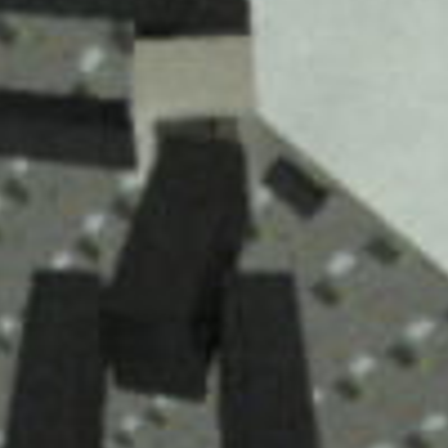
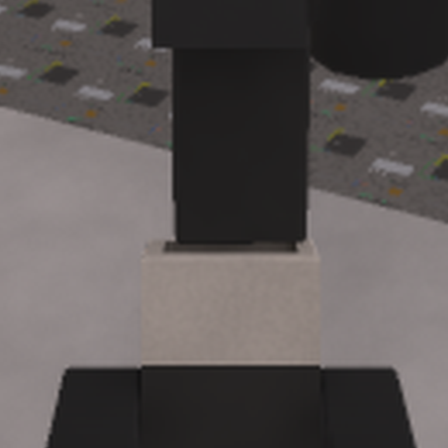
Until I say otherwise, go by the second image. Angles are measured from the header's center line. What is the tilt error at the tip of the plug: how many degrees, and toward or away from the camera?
15° away from the camera
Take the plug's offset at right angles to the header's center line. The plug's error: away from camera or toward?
Away from the camera.
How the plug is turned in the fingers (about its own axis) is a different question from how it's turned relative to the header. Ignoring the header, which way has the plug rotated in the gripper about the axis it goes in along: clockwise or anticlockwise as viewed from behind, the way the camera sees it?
anticlockwise
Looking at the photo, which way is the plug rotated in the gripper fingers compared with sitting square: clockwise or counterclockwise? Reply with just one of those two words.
counterclockwise
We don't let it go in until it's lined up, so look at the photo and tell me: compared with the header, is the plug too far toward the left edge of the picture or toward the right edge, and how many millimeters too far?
Toward the right edge, 1 mm
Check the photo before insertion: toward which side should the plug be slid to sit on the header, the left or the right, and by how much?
The left, 1 mm
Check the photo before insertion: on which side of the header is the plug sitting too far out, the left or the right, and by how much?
The right, 1 mm
